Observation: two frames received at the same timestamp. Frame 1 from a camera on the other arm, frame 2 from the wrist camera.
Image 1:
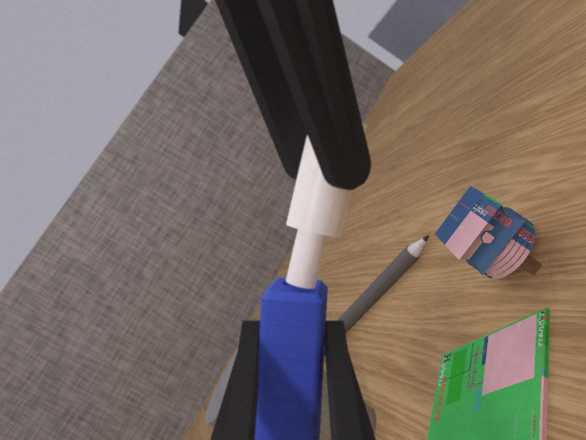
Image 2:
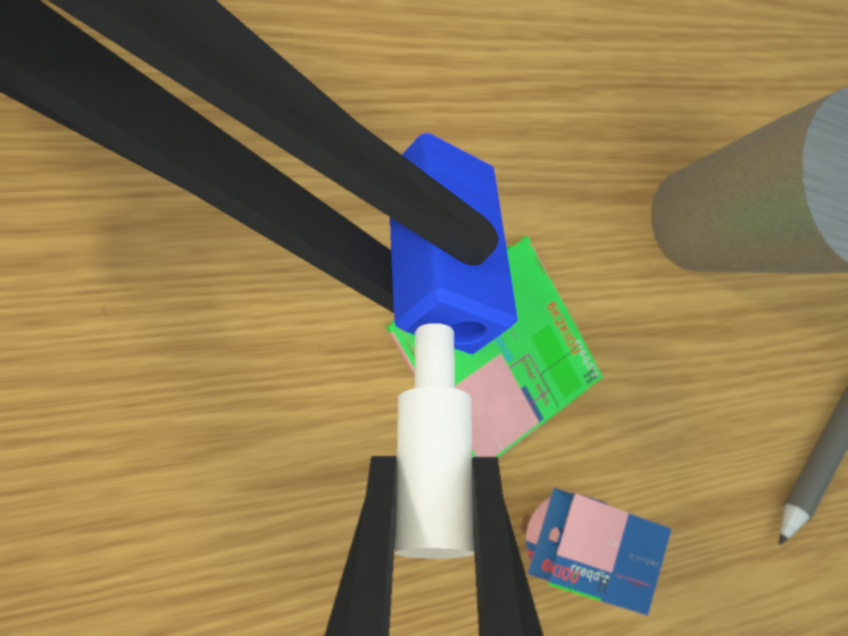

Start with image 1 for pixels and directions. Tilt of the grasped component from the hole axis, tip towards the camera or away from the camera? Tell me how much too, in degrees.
towards, 1.8°
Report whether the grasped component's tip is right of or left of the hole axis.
right
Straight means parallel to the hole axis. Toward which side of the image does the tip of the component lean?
Left
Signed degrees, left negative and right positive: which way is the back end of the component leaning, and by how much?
+10.5°
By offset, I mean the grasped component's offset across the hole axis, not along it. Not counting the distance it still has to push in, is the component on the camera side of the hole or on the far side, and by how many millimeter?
On the camera side, 7.7 mm.
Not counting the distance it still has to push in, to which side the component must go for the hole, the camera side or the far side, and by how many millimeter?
To the far side, 7.7 mm.
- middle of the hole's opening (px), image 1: (298, 283)
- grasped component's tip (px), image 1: (300, 284)
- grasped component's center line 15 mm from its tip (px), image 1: (313, 230)
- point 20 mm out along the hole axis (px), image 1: (301, 212)
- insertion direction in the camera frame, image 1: [-0.05, 1.00, 0.08]
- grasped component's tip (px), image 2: (434, 331)
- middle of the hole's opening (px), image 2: (466, 333)
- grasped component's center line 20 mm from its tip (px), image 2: (434, 423)
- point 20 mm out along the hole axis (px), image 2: (475, 417)
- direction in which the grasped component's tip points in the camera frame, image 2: [0.01, -0.91, 0.41]
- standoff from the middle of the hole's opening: 1.2 mm
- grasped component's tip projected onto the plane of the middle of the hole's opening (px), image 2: (434, 326)
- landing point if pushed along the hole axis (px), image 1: (300, 289)
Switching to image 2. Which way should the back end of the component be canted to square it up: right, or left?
It should be canted right.
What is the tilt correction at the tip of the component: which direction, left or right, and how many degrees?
Left, 4.7°
